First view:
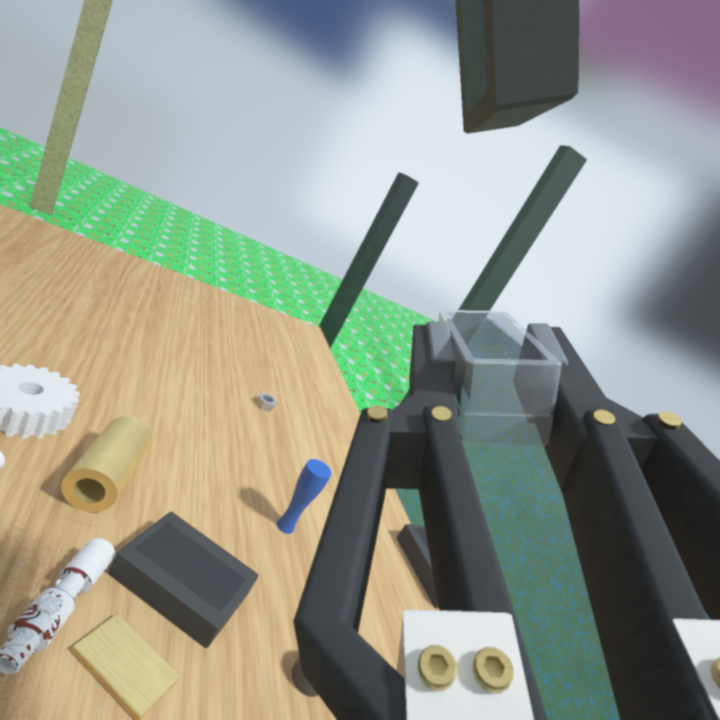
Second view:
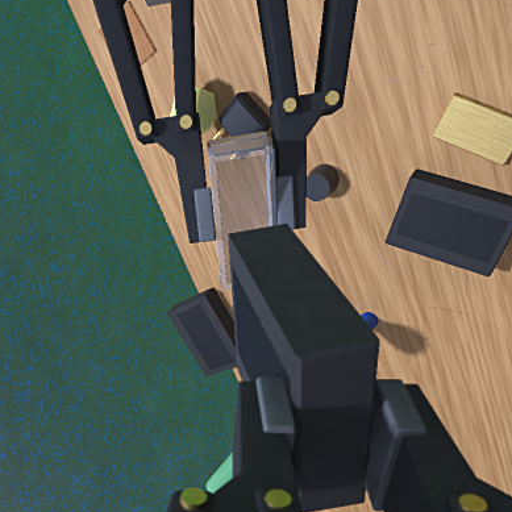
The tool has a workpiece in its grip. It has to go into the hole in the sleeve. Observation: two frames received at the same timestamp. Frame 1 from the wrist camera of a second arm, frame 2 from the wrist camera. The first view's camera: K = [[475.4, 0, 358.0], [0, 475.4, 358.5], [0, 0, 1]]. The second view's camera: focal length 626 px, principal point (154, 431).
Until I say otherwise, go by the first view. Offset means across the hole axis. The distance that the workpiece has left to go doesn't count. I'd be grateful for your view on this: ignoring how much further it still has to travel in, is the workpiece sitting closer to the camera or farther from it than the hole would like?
farther

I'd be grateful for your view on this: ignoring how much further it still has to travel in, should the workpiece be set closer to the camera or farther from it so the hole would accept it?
closer

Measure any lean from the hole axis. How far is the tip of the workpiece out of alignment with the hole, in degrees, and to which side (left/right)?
8 degrees, right

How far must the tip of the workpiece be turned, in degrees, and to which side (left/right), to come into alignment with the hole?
8 degrees, left

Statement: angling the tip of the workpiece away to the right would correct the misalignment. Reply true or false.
false
